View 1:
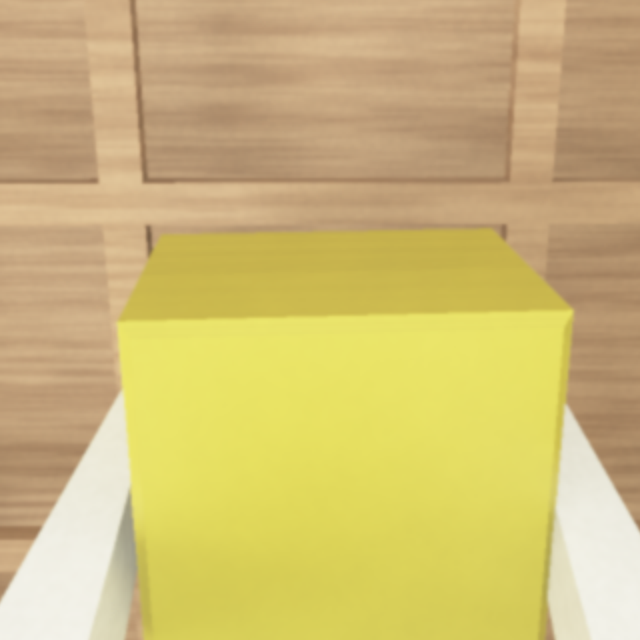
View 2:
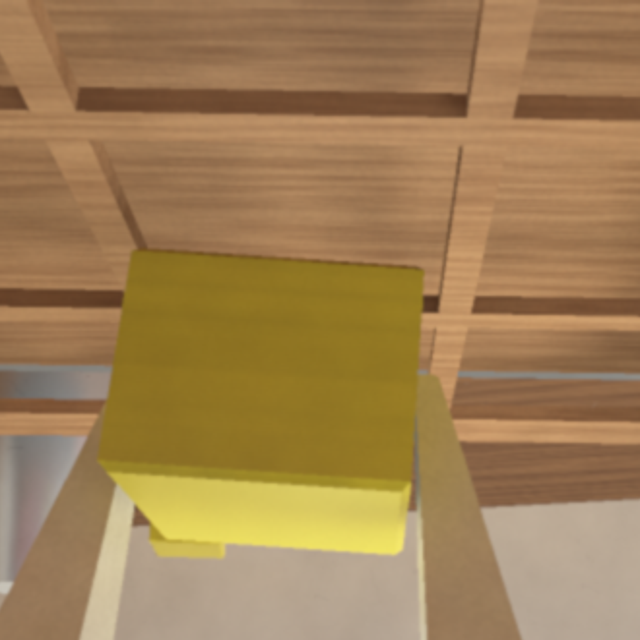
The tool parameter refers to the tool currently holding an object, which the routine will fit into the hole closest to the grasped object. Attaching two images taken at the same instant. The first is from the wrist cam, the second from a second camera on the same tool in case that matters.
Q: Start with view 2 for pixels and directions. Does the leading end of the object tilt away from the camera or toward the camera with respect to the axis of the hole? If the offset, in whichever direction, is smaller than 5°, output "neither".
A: neither
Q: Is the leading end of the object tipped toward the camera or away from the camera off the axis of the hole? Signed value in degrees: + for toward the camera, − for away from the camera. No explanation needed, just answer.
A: 0
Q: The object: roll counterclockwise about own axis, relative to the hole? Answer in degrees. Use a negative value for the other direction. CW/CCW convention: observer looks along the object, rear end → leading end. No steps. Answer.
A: 0
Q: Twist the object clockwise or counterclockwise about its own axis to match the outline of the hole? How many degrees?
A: 0°
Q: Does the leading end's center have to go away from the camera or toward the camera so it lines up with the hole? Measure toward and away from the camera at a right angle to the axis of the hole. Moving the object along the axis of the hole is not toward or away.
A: toward
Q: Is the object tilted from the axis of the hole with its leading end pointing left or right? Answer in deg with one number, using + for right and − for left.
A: 3
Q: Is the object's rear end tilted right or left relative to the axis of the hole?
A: left
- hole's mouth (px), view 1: (327, 390)
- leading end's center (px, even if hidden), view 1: (328, 379)
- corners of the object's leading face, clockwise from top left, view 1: (172, 241), (480, 235), (466, 501), (189, 512)
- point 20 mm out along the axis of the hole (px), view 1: (328, 483)
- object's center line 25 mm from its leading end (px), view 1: (349, 516)
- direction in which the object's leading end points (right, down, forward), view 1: [-0.07, -0.30, 0.95]
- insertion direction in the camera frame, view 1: [-0.02, -0.30, 0.95]
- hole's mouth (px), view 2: (290, 240)
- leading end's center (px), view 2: (290, 317)
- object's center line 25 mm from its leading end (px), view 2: (269, 512)
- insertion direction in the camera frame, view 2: [0.01, -0.95, 0.30]
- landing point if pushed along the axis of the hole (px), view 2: (292, 260)
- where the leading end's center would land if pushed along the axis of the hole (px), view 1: (328, 349)
